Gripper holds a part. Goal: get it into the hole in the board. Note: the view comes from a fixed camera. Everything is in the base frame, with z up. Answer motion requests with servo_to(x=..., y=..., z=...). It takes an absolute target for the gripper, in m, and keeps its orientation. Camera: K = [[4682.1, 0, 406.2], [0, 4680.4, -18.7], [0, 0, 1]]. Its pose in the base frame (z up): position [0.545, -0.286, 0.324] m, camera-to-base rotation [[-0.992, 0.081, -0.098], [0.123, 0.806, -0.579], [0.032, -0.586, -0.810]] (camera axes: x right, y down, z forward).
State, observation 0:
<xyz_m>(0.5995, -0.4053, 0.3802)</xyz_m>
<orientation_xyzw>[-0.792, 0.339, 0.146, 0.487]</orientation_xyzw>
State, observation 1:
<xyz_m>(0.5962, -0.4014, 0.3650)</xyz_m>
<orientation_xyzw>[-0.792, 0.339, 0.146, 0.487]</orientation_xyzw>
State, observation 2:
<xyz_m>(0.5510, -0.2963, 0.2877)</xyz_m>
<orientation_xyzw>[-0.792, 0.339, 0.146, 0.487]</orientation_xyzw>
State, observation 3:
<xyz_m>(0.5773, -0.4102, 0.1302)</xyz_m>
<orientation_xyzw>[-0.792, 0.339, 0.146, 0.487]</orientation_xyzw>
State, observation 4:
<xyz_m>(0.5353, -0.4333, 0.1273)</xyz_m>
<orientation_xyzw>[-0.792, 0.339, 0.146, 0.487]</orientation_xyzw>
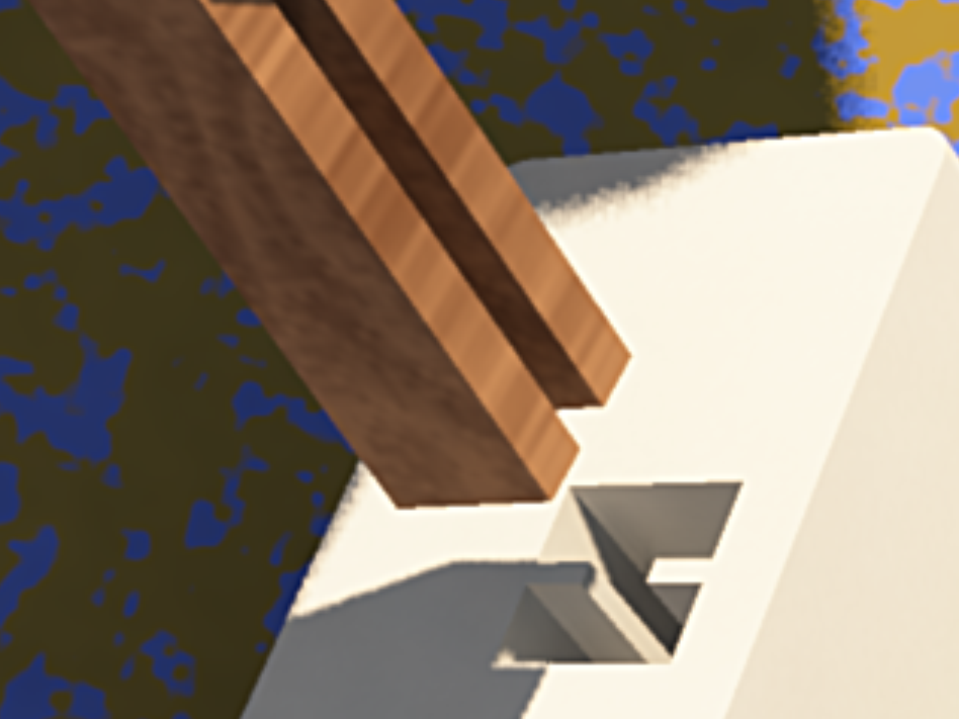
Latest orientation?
[-0.792, 0.339, 0.146, 0.487]
